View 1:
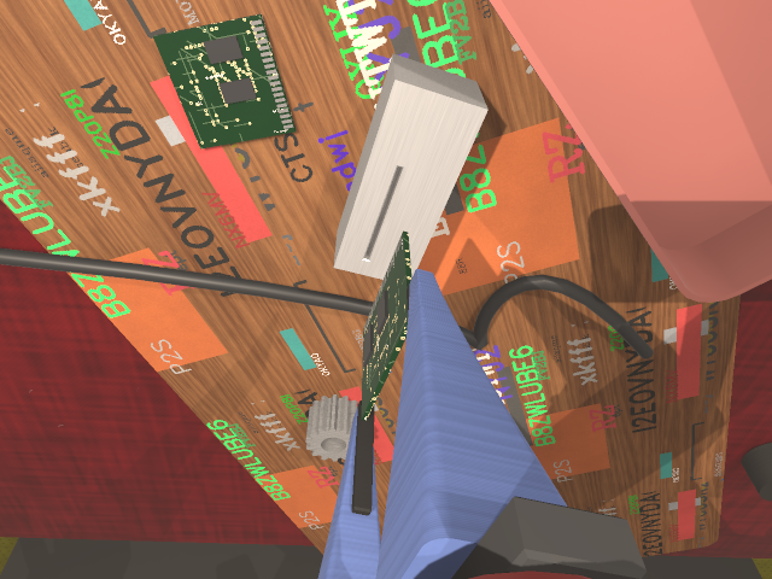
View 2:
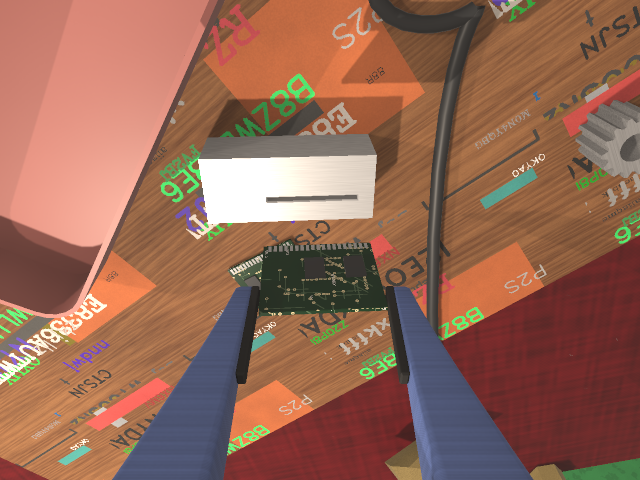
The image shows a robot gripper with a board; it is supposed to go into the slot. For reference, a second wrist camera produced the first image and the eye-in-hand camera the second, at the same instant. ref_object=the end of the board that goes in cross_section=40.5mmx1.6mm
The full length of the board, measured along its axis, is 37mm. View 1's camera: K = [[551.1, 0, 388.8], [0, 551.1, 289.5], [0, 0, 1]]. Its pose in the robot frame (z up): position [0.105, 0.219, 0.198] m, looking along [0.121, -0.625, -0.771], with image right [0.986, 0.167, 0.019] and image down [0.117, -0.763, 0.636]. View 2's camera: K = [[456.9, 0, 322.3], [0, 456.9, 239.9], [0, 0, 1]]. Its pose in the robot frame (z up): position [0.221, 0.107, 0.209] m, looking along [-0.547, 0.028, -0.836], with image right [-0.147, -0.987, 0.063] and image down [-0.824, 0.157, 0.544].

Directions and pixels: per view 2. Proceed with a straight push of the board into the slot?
Yes. It's lined up and straight, so slide it straight in.

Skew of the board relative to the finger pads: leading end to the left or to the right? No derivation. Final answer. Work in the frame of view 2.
Left
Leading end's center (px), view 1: (384,283)
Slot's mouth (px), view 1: (382,216)
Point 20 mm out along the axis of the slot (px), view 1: (383,248)
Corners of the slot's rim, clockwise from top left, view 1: (397,166), (403,168), (369,260), (364,259)
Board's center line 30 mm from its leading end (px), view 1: (385,353)
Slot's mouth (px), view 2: (312,198)
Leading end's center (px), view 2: (317,245)
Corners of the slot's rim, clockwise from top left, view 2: (267,198), (357,195), (357,199), (267,202)
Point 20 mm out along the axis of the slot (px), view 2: (314,221)
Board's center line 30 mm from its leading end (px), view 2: (322,296)
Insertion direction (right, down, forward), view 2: [-0.06, -0.54, 0.84]
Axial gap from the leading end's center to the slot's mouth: 38.7 mm
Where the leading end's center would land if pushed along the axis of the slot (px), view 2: (312,198)
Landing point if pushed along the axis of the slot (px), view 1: (382,216)

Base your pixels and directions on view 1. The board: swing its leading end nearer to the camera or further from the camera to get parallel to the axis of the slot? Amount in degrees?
0°
